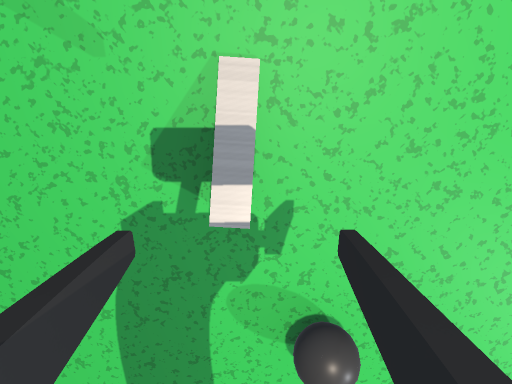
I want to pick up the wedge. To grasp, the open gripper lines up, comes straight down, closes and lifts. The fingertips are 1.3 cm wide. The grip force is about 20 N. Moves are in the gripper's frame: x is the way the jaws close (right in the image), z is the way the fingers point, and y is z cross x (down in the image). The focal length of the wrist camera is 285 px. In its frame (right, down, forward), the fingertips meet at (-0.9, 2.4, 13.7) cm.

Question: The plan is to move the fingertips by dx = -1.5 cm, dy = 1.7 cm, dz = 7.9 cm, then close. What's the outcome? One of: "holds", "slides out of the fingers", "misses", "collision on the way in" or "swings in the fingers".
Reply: holds
